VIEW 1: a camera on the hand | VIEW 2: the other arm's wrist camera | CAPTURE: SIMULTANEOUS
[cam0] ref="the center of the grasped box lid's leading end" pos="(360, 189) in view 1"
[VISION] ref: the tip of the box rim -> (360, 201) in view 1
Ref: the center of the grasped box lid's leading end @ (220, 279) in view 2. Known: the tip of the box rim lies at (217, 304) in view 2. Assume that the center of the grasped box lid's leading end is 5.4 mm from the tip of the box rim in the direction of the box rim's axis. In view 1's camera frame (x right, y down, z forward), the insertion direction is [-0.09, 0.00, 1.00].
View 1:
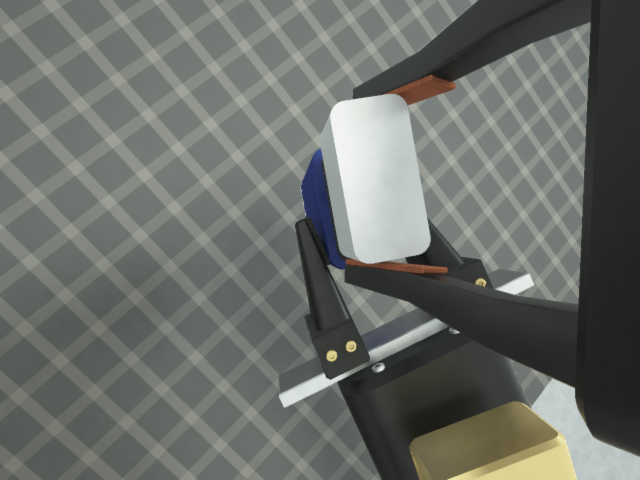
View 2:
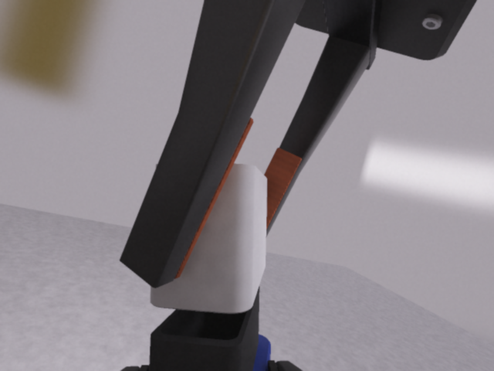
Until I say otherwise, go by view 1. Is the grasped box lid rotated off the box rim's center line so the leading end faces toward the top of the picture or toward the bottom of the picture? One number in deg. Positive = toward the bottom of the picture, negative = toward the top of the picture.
0

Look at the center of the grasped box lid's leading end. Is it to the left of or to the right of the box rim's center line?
Left

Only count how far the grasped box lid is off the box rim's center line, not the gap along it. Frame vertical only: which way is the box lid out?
Toward the top

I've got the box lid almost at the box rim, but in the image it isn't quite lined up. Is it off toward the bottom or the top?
top

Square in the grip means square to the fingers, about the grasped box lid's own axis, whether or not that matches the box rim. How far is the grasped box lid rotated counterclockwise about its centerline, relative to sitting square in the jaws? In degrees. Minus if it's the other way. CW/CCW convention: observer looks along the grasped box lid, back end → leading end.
13
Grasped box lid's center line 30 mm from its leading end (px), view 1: (381, 178)
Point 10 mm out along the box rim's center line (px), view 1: (365, 199)
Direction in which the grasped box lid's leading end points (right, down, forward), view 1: [-0.09, -0.01, 1.00]
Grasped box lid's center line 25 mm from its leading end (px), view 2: (223, 190)
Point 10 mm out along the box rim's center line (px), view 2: (218, 266)
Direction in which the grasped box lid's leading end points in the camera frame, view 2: [-0.02, 1.00, -0.06]
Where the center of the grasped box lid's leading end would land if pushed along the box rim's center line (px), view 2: (219, 299)
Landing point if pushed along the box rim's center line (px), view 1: (357, 191)
